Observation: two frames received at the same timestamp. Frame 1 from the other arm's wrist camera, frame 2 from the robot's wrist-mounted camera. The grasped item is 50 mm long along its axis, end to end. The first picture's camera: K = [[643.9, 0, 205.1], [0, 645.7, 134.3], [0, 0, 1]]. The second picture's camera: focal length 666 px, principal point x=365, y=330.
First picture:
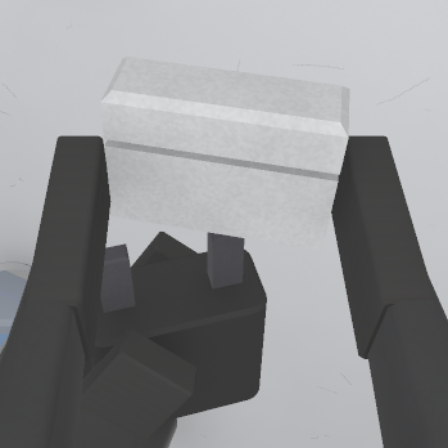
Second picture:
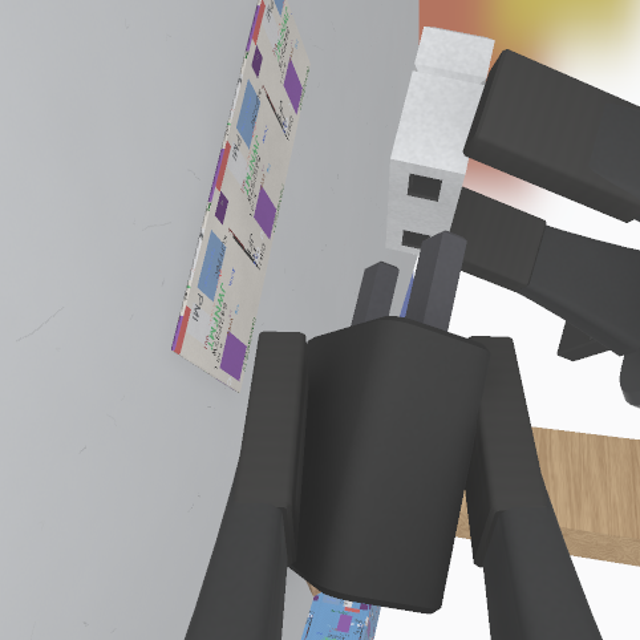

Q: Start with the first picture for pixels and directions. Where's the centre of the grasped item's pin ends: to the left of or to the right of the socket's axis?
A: Left
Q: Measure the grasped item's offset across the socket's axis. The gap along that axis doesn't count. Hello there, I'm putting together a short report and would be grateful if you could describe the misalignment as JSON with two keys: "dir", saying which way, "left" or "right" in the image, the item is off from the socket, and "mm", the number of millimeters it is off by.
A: {"dir": "left", "mm": 9.0}
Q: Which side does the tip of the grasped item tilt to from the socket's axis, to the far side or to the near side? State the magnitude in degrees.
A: 1° to the far side
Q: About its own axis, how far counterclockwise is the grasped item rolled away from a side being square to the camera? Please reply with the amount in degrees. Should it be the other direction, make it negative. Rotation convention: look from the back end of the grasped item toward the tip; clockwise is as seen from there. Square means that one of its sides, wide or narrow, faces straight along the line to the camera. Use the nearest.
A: -9
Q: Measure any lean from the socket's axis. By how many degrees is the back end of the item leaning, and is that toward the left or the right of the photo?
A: 3°, toward the right.
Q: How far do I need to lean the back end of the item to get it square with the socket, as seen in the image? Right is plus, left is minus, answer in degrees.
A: -3°
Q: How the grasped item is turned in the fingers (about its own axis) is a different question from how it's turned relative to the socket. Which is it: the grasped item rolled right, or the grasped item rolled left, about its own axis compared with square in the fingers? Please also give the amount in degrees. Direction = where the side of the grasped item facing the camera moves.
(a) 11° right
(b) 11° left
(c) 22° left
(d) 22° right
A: d
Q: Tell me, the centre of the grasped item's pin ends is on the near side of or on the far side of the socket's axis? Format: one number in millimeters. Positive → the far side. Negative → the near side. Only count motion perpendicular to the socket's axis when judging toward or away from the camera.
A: 1.3
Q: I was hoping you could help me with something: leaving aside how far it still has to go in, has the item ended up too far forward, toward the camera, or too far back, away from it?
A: back
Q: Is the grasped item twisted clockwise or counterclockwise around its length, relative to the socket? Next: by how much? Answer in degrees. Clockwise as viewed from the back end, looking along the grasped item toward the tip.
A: 25° clockwise
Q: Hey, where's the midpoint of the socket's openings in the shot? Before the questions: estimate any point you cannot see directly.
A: x=220, y=208
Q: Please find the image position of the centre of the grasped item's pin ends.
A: x=169, y=241
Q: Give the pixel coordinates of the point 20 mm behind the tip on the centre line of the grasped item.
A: x=173, y=305
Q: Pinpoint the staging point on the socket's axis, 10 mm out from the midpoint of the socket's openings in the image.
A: x=217, y=245
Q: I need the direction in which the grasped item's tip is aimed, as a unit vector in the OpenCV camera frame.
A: [-0.01, -0.77, -0.64]
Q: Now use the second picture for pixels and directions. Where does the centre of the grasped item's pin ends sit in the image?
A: x=410, y=253
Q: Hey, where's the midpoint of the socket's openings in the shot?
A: x=419, y=216
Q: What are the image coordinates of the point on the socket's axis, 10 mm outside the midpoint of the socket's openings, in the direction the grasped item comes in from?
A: x=407, y=267
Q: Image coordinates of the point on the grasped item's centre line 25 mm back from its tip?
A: x=375, y=404
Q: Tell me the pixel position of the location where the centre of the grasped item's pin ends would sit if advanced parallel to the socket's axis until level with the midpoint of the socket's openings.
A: x=424, y=193
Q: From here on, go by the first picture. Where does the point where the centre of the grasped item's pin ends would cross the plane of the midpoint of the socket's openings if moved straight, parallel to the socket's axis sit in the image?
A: x=168, y=201
